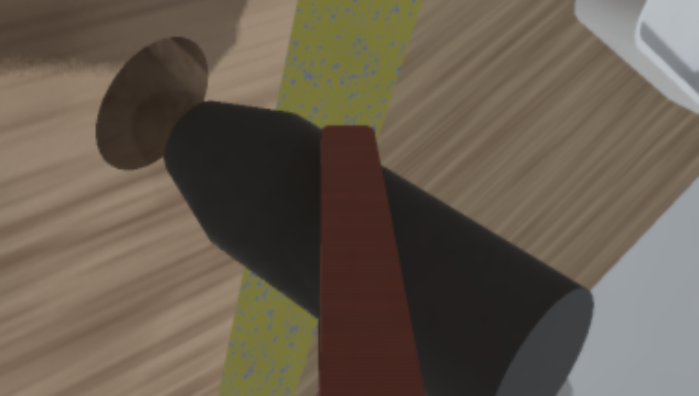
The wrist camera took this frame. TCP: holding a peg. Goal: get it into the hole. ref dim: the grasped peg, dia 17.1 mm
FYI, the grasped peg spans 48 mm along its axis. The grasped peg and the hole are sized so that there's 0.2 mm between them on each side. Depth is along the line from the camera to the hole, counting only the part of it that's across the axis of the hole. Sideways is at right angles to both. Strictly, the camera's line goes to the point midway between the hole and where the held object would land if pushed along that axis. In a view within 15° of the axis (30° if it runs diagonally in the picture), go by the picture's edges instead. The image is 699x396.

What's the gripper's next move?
Move the peg 0.7 mm toward the top of the picture and 0.8 mm to the near side. Then push it straight in.
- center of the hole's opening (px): [154, 104]
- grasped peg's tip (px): [196, 139]
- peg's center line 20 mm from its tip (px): [324, 224]
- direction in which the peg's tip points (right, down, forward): [-0.72, -0.40, 0.56]
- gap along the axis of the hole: 7.4 mm
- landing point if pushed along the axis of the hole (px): [154, 111]
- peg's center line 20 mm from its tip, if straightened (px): [323, 225]
